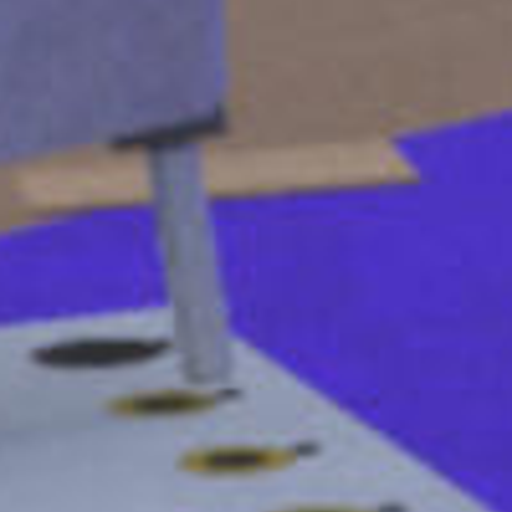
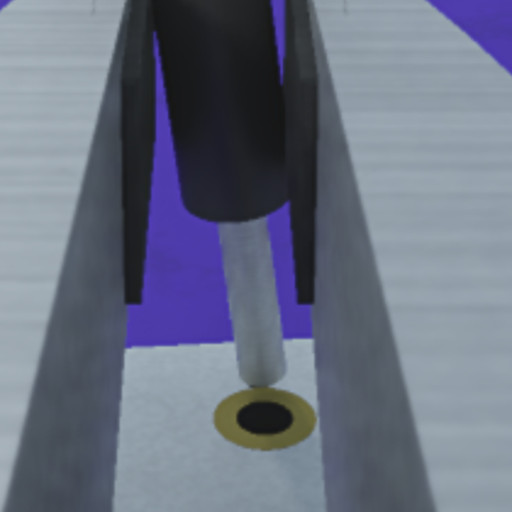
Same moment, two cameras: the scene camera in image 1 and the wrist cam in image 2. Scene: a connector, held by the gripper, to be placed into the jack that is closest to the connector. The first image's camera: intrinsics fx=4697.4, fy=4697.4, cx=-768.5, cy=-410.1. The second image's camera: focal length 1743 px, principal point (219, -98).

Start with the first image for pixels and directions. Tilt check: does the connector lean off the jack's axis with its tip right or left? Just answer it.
right
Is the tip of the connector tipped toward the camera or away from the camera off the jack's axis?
toward
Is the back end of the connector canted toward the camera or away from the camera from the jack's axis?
away
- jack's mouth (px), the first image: (162, 404)
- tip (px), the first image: (210, 380)
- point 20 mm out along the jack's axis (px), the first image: (139, 139)
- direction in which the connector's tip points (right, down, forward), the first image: [0.16, 0.99, -0.07]
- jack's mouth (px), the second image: (264, 418)
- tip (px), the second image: (263, 376)
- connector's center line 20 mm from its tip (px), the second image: (234, 169)
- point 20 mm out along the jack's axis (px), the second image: (266, 199)
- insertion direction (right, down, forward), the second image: [0.00, 0.95, 0.32]
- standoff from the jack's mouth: 1.4 mm
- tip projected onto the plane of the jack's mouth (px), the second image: (263, 391)
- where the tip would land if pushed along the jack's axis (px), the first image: (211, 399)
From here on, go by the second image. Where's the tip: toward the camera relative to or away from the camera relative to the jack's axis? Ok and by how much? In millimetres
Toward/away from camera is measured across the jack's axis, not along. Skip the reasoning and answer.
away, 3.7 mm
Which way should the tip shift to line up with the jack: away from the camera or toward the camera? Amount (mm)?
toward, 3.7 mm
